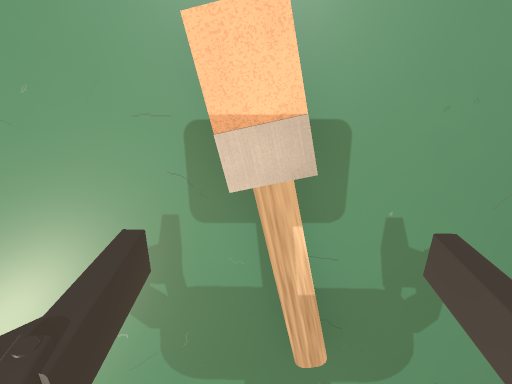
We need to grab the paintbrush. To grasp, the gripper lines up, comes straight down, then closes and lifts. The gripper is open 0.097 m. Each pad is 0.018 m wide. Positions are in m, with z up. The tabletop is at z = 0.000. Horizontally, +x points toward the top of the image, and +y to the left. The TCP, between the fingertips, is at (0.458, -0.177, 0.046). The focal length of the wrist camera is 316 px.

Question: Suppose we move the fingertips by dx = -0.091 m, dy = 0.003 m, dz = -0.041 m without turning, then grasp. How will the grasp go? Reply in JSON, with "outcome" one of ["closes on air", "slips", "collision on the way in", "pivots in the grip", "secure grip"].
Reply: {"outcome": "secure grip"}

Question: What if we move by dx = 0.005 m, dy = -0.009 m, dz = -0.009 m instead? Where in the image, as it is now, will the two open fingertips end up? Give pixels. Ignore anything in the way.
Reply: (180, 226) and (444, 229)

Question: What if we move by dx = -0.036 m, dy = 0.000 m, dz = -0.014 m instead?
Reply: (169, 304) and (395, 308)

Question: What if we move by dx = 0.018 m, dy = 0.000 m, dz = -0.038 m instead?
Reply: (171, 167) and (393, 170)

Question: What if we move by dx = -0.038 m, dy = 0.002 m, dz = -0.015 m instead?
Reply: (165, 305) and (387, 309)
